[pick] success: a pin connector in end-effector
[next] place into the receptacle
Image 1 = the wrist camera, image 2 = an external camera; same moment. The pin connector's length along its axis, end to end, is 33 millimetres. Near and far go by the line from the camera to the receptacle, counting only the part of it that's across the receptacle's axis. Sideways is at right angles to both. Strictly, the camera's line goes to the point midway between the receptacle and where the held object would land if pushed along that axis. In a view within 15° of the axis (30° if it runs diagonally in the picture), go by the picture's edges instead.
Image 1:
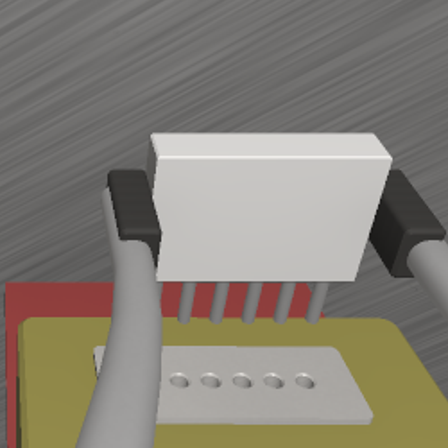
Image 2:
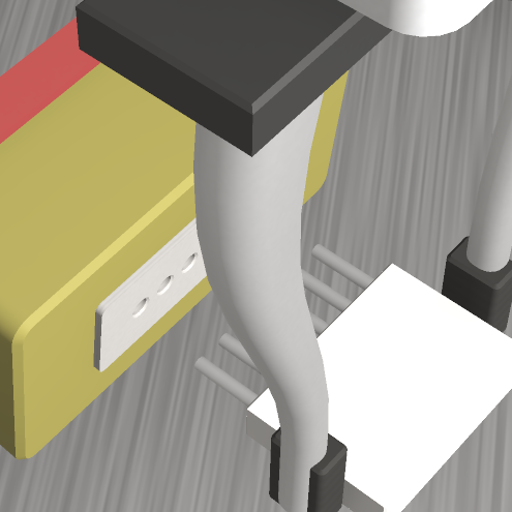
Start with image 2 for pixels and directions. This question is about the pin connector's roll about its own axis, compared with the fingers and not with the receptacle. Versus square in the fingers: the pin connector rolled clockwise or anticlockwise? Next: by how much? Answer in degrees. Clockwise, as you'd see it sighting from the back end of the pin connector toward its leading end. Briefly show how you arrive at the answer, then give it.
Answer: Across its leading end, its midline runs from [195, 365] to [318, 246]
Square in the fingers, that would run from [195, 365] to [318, 246]
So it's rolled about 0°
So: 0 degrees
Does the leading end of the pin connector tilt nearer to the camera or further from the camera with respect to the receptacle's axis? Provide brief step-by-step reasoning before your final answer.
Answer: Leading end at [258, 304]
30 mm back along its center line: [437, 426]
If it were straight, that would be at [433, 438]
The difference has a component of 3.4 px nearer to the camera
At about 1.33 px/mm, that's 3.4 / 1.33 = 2.6 mm
Its back end leans asin(2.6 / 30) = 5° that way, so its leading end points further from the camera
So: further
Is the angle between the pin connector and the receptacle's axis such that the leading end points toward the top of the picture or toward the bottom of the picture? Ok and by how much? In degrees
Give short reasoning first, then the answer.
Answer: Leading end at [258, 304]
30 mm back along its center line: [437, 426]
If it were straight, that would be at [433, 438]
The difference has a component of 12.2 px toward the top of the picture
At about 7.63 px/mm, that's 12.2 / 7.63 = 1.6 mm
Its back end leans asin(1.6 / 30) = 3° that way, so its leading end points toward the bottom of the picture
So: down, 3 degrees
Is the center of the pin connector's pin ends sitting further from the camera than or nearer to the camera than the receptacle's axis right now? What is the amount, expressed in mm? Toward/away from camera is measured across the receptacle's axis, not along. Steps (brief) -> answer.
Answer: Image 2: leading end at [258, 304], receptacle at [201, 252]
Image 1: leading end at [231, 319], receptacle at [226, 380]
Let g be the gap along the axis, d the offset away from image 2's camera, and s the offset downward in image 2
s ≈ 1.0 mm
In image 2 it looks 10.7 mm out along the axis: 0.95 g + 0.33 d = 10.7
In image 1 it looks -0.9 mm across the axis (right is positive): -0.77 d + 0.64 s = -0.9
Solving: g = 10.6 mm, d = 2.0 mm
So: further, 2.0 mm
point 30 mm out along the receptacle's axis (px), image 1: [253, 223]
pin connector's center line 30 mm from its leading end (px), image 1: [264, 163]
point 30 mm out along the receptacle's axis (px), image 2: [371, 381]
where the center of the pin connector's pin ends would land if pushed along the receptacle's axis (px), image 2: [200, 260]
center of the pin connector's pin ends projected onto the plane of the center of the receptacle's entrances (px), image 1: [222, 370]
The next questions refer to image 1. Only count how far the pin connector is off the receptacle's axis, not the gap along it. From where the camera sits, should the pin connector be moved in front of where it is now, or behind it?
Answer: in front
